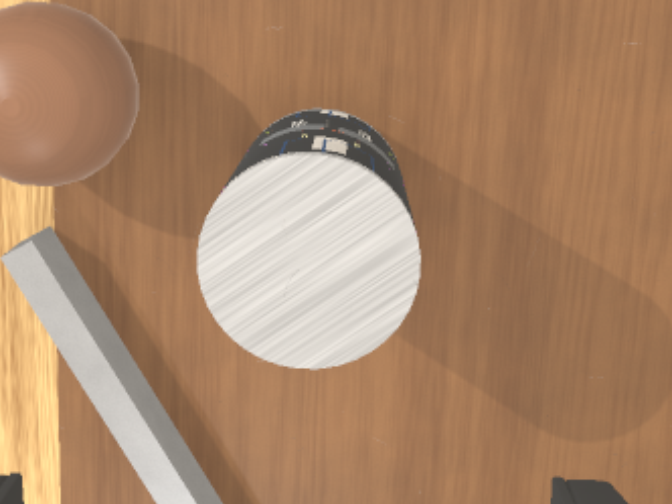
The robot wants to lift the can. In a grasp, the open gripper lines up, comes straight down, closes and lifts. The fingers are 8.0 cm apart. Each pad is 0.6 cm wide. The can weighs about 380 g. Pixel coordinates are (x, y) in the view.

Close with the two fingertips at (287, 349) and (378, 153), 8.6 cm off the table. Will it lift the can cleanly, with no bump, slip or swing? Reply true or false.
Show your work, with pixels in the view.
Way in: clear.
The fingers overlap it by 2.4 cm from their tips.
Width at the pads: 7.2 cm
Once gripped, the pads press on it about 5° from head-on.
Weight: about 380 g
Center of mass: (315, 221), 0.8 cm horizontally from the middle of where it's gripped
The pads can hold that.
Answer: true
